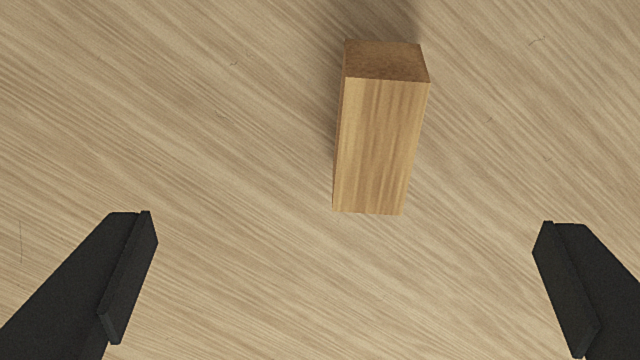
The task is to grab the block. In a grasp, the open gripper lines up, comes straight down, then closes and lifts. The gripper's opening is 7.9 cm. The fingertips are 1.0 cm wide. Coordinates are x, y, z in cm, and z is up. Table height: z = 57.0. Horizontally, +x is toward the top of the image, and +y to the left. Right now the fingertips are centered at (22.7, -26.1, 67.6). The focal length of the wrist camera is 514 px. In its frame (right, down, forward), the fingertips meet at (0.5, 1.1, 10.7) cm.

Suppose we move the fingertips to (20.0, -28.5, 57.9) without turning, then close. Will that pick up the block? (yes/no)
yes
